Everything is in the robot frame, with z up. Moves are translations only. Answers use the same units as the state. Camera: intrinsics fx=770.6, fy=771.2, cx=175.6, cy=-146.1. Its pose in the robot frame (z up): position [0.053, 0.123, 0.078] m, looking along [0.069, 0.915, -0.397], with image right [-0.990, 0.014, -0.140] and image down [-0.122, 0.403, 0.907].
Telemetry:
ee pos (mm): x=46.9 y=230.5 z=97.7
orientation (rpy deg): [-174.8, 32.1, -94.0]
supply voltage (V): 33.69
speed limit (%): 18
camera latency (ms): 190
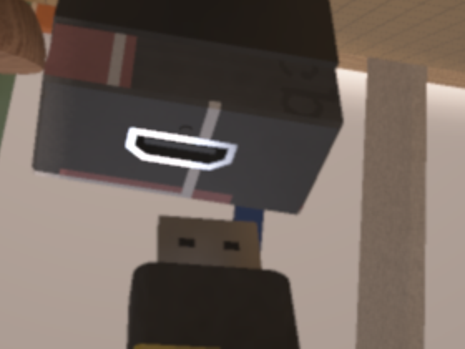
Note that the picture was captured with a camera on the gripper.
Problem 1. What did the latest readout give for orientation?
[-174.8, 32.1, -94.0]
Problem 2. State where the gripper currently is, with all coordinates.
x=46.9 y=230.5 z=97.7
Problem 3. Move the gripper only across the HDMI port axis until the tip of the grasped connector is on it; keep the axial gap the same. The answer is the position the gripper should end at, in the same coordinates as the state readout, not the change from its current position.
x=51.1 y=229.9 z=97.7
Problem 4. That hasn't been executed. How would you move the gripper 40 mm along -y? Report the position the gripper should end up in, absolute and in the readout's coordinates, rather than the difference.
x=46.9 y=190.5 z=97.7
